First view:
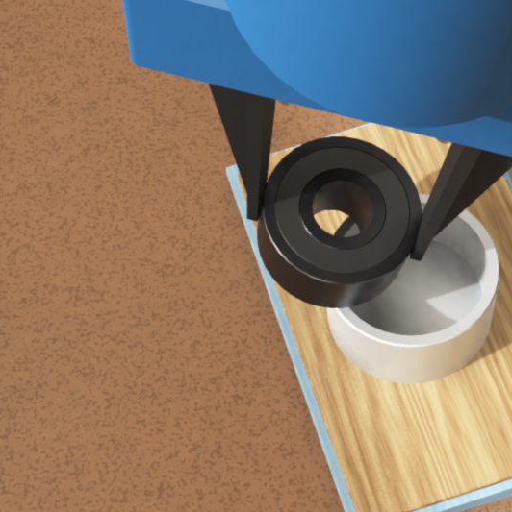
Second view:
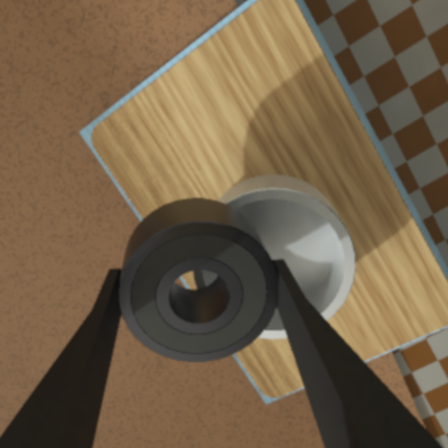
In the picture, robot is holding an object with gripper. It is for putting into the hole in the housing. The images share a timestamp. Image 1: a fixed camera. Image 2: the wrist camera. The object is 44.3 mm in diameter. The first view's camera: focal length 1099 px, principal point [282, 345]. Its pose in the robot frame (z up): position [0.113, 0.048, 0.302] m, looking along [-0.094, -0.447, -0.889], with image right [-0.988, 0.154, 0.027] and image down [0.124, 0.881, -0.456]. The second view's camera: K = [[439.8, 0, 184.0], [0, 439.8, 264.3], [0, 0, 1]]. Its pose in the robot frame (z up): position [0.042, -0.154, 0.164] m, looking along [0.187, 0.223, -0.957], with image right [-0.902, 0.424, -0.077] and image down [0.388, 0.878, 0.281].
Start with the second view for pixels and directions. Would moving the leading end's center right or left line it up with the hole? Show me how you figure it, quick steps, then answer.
Leading end at [194, 265], hole at [271, 268]
Gap along the axis ≈ 5.3 mm
Pushed straight in, it lands at [196, 260]
Its miss has a component of 74.5 px left
Scale that way ≈ 3.12 px/mm
Offset = 74.5 / 3.12 = 23.9 mm
So: Right

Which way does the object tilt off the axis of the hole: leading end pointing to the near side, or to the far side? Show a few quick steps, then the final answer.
If it were straight, the object would be seen about 22° from end-on
It's seen about 26° from end-on
Its rear end leans 26 - 22 = 4° to the far side, so its leading end points to the near side
So: Near side

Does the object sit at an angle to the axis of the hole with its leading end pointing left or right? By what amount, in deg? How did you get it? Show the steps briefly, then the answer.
Leading end at [194, 265]
20 mm back along its center line: [199, 297]
If it were straight, that would be at [183, 290]
The difference has a component of 16.6 px right
At about 3.64 px/mm, that's 16.6 / 3.64 = 4.6 mm
Its rear end leans asin(4.6 / 20) = 13° that way, so its leading end points left
So: Left, 13°
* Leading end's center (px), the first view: [332, 236]
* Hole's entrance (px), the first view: [410, 266]
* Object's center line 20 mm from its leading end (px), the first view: [342, 209]
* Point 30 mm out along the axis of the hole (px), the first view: [413, 212]
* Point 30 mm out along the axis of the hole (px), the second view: [272, 309]
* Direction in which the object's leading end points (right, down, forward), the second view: [-0.04, -0.43, 0.90]
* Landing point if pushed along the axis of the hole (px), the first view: [333, 245]

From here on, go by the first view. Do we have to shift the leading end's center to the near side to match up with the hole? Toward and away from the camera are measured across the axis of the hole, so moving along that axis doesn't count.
Yes

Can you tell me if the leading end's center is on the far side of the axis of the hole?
Yes
